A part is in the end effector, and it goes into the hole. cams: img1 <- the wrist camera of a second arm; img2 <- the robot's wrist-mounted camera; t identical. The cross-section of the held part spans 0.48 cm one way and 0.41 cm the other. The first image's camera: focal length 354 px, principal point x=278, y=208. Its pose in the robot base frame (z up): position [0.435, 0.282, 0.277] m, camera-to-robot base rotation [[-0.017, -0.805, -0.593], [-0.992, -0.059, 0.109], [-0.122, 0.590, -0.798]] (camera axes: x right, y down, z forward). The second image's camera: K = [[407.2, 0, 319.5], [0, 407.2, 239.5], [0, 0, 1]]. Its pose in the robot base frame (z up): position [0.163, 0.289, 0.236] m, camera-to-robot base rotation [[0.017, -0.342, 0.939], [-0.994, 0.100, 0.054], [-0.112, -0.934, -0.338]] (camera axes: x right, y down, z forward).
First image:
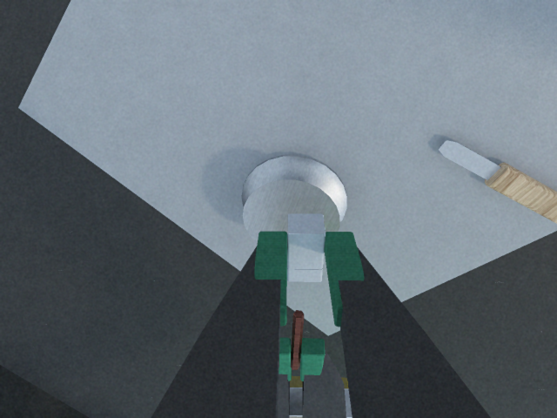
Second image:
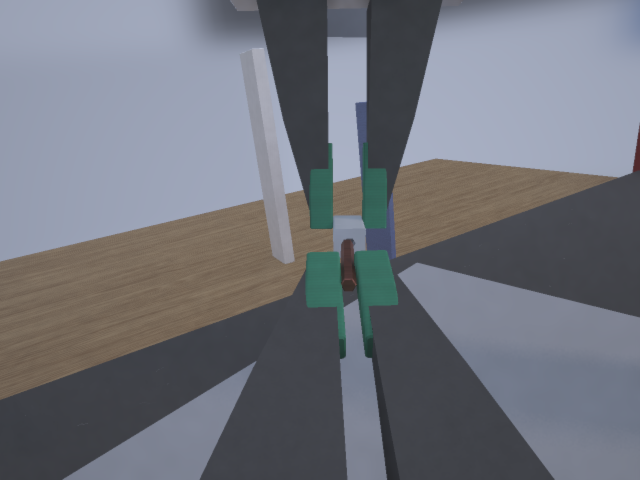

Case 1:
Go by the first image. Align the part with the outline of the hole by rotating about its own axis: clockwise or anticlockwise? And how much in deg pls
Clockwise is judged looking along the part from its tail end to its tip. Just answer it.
Clockwise, 1°

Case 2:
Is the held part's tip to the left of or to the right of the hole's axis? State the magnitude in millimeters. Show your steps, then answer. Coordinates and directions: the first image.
Tip at x=298, y=313, hole at x=304, y=270
Gap along the axis ≈ 19.6 mm
Pushed straight in, it lands at x=299, y=280
Its miss has a component of 3.9 px to the left
Scale that way ≈ 2.47 px/mm
Offset = 3.9 / 2.47 = 1.6 mm
Answer: Left, 1.6 mm

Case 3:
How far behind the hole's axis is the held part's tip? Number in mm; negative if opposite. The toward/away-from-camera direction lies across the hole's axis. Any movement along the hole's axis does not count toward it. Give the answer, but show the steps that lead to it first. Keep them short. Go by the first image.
The first image: tip at x=298, y=313, hole at x=304, y=270
The second image: tip at x=347, y=244, hole at x=349, y=243
Let g be the gap along the axis, d the offset away from the first image's camera, and s the offset to the right in the first image
s ≈ -1.6 mm
In the first image it looks 18.4 mm out along the axis: 0.73 g - 0.69 d - 0.01 s = 18.4
In the second image it looks 0.2 mm out along the axis: 0.31 g + 0.95 d + 0.09 s = 0.2
Solving: g = 19.5 mm, d = -6.0 mm
Answer: -6.0
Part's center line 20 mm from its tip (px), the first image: x=296, y=342
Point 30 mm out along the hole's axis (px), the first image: x=302, y=318
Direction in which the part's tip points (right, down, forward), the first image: [0.02, -0.83, -0.55]
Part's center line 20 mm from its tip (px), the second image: x=347, y=262
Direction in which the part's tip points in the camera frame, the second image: [0.05, -0.30, 0.95]
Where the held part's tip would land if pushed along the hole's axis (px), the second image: x=345, y=230
